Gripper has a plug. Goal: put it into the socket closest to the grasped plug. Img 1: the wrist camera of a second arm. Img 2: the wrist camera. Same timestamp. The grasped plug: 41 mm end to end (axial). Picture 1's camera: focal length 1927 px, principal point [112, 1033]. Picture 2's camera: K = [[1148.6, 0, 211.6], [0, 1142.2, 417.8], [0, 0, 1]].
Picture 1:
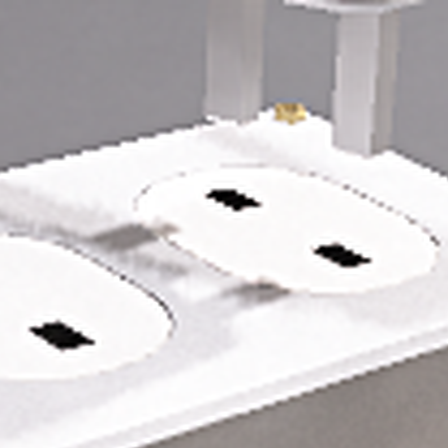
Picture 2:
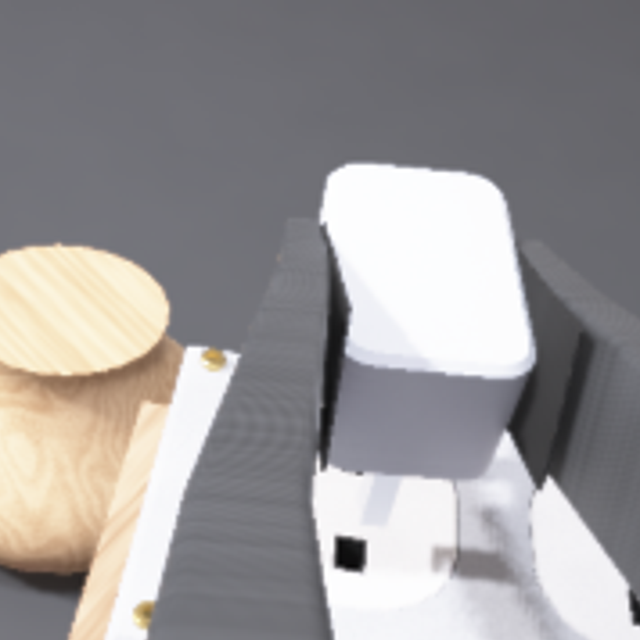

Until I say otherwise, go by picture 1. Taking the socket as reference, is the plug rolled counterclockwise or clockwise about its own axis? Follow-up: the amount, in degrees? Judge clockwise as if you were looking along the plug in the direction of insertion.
Counterclockwise, 7°
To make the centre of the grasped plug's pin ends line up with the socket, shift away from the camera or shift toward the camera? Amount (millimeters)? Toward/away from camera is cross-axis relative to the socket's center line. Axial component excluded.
Toward, 0.2 mm
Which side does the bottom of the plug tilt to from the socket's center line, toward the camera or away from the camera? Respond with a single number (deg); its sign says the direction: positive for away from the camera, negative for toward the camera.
-4
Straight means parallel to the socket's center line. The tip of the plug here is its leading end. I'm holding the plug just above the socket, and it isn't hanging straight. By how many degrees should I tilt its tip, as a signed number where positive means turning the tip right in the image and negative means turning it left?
-4°
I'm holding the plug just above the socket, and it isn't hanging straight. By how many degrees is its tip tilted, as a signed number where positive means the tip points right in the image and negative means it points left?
4°
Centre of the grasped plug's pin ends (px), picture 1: [294, 137]
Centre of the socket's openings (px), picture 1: [285, 226]
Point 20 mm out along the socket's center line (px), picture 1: [304, 69]
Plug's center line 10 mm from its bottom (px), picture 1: [298, 53]
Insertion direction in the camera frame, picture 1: [-0.06, 0.71, 0.70]
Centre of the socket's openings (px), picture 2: [354, 504]
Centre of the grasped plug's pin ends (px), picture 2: [368, 455]
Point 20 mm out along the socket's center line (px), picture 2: [378, 416]
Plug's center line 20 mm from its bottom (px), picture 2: [393, 368]
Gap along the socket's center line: 11.6 mm
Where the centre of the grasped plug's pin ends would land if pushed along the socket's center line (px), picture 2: [354, 505]
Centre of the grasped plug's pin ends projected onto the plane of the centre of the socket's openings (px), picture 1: [284, 226]
